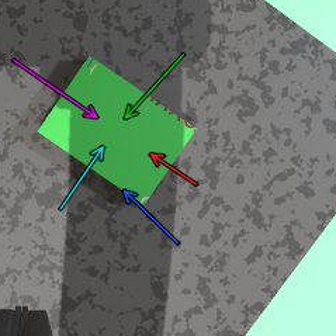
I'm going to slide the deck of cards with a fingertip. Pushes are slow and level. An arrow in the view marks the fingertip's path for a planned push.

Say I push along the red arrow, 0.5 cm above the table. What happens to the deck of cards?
It slides along with almost no turn.
